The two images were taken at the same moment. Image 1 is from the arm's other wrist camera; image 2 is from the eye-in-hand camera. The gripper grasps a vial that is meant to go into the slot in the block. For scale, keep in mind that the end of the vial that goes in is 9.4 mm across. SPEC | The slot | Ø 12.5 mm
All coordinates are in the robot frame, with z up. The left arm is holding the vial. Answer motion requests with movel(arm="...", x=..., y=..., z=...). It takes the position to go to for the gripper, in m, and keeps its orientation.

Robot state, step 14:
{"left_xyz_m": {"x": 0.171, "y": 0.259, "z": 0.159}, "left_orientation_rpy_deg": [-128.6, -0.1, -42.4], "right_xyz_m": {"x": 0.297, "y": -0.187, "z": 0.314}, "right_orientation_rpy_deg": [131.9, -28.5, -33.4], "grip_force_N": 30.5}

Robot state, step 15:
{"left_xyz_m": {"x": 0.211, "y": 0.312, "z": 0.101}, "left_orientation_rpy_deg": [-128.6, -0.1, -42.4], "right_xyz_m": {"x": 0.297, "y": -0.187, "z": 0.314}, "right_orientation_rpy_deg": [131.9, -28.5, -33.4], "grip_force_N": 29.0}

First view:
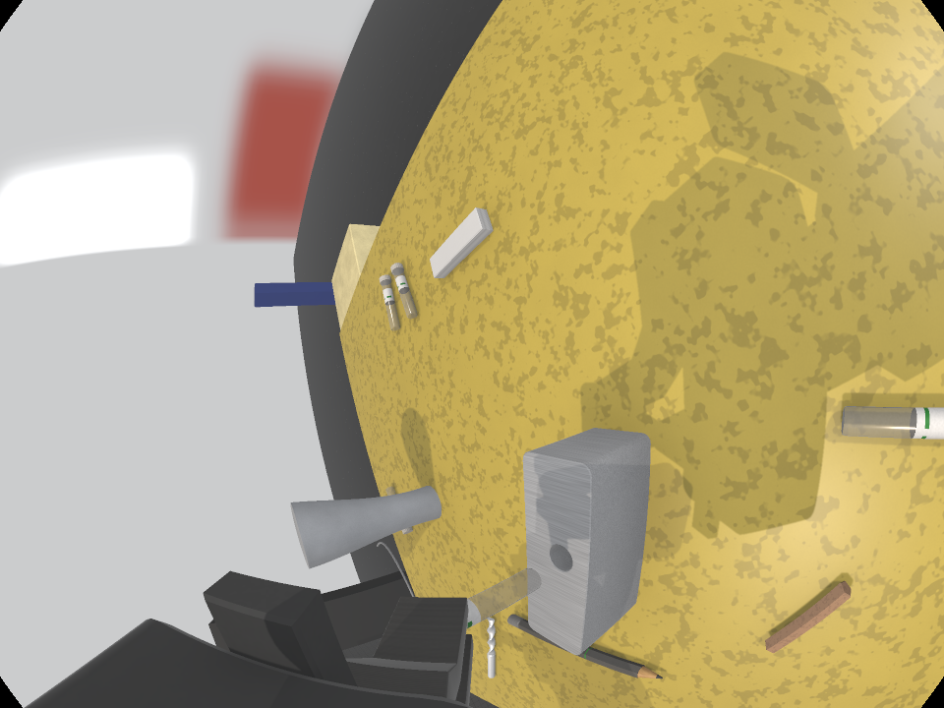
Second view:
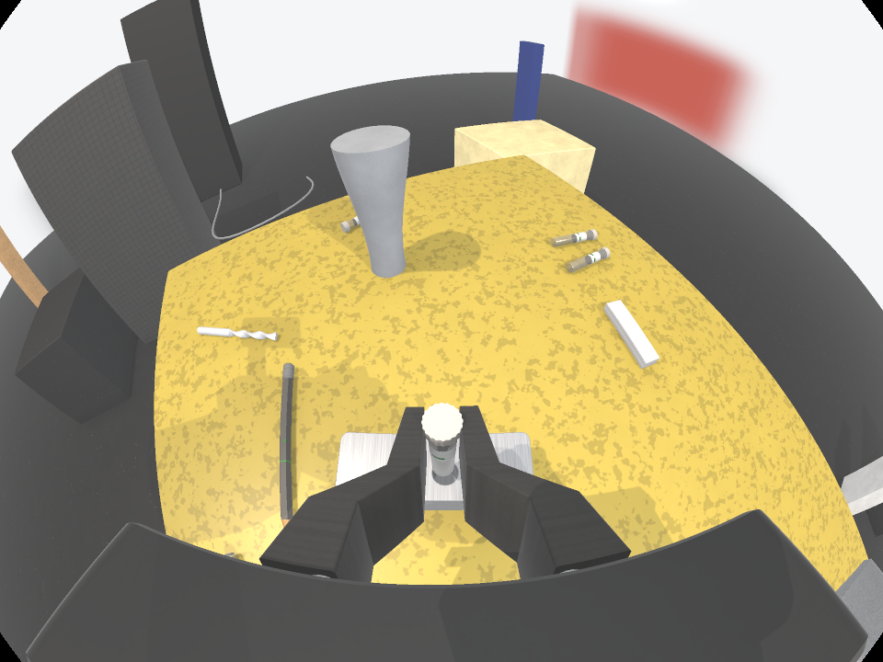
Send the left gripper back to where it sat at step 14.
movel(arm="left", x=0.171, y=0.259, z=0.159)
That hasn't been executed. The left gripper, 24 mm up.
movel(arm="left", x=0.211, y=0.312, z=0.125)
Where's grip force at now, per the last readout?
29.0 N
